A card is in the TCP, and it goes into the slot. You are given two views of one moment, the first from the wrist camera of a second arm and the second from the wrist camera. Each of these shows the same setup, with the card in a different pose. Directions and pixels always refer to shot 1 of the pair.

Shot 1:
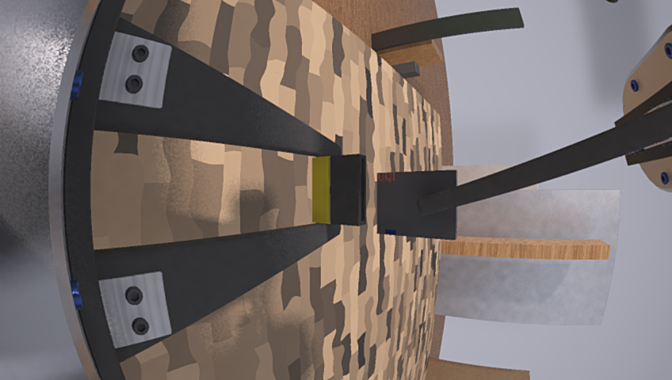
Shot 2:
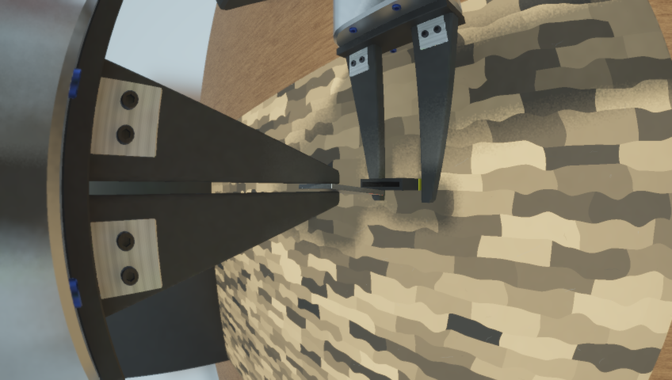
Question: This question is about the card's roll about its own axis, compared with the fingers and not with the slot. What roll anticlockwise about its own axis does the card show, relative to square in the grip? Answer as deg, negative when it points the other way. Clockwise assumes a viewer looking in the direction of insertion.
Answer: 0.0
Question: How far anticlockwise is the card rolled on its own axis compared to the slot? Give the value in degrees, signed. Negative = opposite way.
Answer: 0.0
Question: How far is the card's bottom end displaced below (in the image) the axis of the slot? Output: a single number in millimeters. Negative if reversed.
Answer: 5.2
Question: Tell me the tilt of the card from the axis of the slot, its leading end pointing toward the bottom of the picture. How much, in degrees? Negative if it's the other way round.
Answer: 0.1
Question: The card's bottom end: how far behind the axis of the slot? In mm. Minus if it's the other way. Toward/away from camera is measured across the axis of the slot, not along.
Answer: 4.2
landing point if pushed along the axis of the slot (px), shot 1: [367, 203]
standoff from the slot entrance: 4.4 mm

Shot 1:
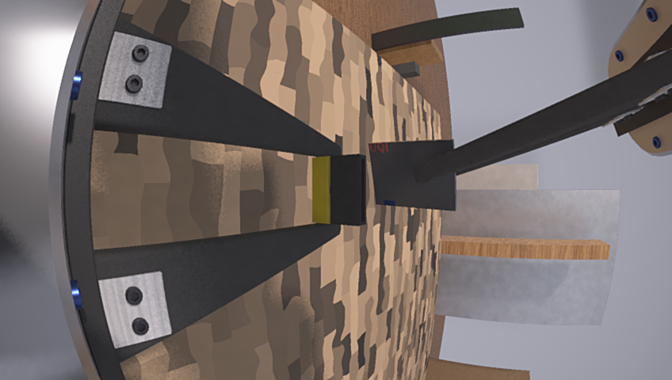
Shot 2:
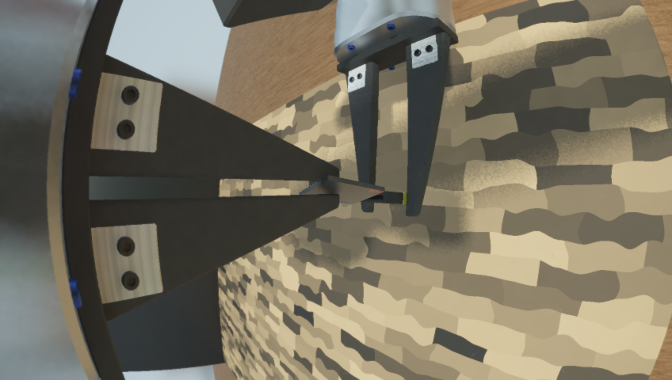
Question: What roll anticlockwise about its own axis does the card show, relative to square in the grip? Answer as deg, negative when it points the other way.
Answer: 17.3
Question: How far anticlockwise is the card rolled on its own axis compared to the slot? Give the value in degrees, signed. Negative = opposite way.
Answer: 16.9
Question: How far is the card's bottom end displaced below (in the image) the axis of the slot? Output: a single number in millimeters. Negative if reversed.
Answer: -6.1
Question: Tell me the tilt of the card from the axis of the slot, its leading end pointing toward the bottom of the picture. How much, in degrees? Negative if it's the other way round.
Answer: -2.5
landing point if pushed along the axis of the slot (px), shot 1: [363, 174]
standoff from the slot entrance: 4.5 mm

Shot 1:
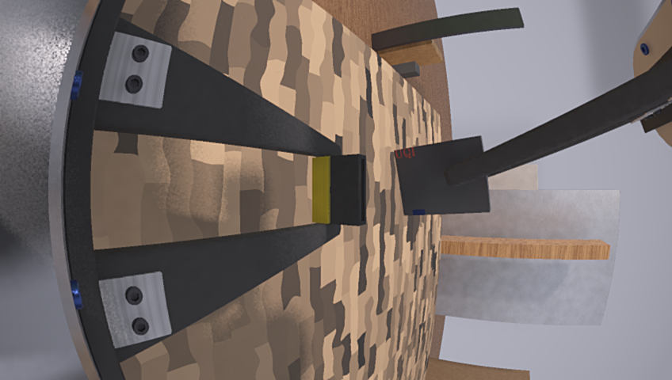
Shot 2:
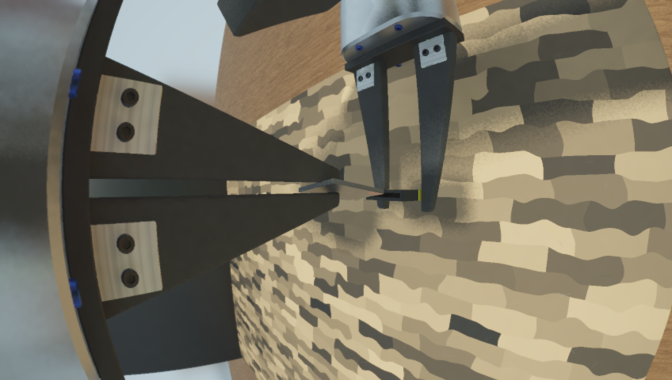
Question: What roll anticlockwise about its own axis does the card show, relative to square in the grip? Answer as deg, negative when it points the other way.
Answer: 9.3
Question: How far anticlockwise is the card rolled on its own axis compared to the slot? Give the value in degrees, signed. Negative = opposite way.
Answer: 9.6
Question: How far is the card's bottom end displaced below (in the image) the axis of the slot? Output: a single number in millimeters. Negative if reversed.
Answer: -2.5
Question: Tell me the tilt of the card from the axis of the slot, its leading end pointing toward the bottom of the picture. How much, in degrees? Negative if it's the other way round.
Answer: 4.5
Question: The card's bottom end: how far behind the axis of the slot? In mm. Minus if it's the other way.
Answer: -0.1
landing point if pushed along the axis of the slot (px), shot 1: [362, 183]
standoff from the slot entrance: 15.5 mm
